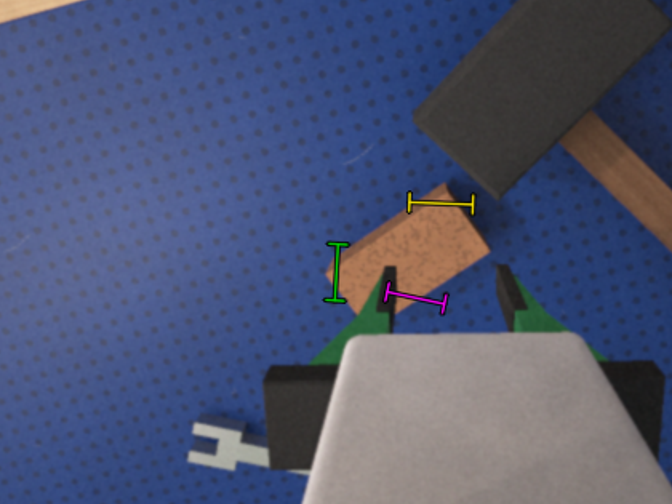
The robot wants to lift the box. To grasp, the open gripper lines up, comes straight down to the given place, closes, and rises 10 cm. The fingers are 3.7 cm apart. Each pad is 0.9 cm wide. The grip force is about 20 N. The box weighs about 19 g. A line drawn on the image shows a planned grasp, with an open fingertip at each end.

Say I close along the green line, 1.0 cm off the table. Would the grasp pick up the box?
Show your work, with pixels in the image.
Open fingertips: (334, 300) and (338, 244)
Way in: clear.
The fingers overlap it by 1.1 cm from their tips.
They meet a corner or a slope.
That's too steep for friction to hold.
Answer: No.
